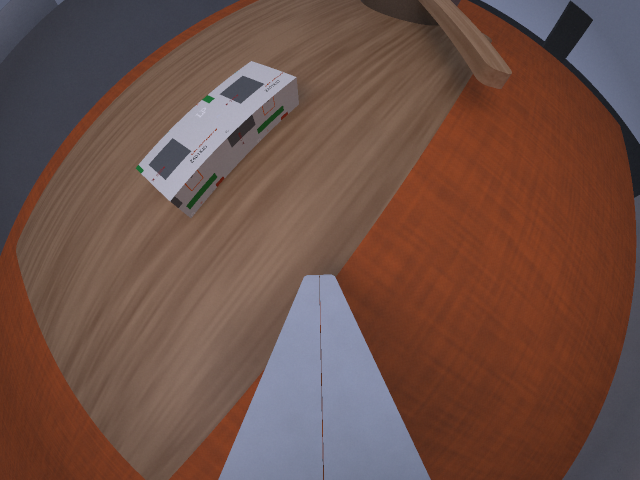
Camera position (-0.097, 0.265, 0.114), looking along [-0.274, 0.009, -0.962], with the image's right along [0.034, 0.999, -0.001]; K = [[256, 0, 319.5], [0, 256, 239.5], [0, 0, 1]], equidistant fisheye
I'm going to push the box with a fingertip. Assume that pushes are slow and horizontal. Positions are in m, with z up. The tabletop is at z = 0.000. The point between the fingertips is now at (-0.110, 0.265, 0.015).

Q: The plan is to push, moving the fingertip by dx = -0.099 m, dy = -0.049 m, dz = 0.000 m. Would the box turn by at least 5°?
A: Yes

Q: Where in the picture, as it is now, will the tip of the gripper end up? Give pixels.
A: (227, 103)

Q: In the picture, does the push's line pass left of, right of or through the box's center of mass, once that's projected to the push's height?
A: Right of it
